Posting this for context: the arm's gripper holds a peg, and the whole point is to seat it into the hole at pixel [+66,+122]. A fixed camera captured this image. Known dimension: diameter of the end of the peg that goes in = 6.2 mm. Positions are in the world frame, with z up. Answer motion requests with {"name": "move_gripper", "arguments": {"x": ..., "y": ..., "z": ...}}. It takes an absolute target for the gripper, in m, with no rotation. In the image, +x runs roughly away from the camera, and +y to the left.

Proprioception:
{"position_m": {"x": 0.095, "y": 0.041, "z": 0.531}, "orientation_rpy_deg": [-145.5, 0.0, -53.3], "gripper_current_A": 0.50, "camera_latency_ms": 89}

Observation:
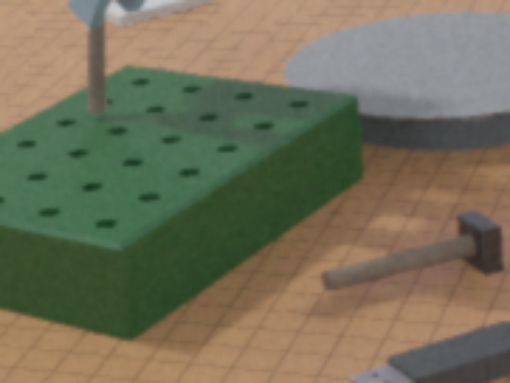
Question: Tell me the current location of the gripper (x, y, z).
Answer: {"x": 0.095, "y": 0.041, "z": 0.531}
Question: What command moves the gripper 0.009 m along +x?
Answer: {"name": "move_gripper", "arguments": {"x": 0.104, "y": 0.041, "z": 0.531}}
